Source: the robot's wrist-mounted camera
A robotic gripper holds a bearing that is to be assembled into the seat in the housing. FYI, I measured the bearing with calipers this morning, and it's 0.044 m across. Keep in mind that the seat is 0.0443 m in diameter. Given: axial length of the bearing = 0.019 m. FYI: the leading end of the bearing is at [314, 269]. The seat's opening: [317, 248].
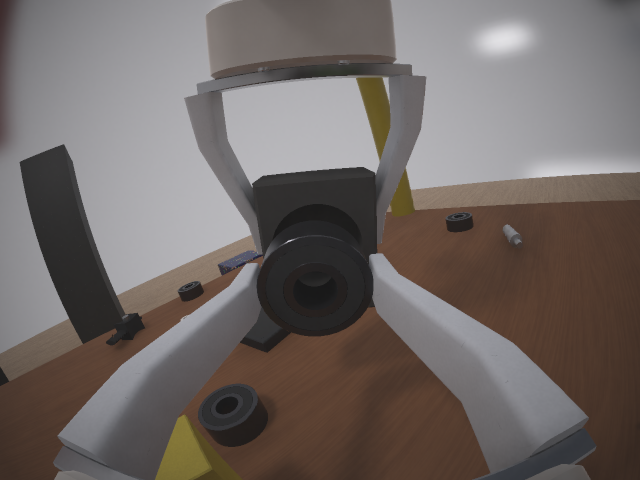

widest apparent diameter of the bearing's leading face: 101 px
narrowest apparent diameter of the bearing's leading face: 91 px
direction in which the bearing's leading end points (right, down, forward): [-0.02, -0.33, 0.94]
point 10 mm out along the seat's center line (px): [318, 257]
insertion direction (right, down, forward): [-0.02, -0.33, 0.94]
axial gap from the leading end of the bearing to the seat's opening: 17.0 mm
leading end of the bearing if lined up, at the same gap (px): [318, 263]
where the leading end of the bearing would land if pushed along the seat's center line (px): [313, 254]

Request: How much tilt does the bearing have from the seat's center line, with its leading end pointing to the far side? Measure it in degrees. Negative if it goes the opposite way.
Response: 0

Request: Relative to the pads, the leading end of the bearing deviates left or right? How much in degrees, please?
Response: 2 degrees left

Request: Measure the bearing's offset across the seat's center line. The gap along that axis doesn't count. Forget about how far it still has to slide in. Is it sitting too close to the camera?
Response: No
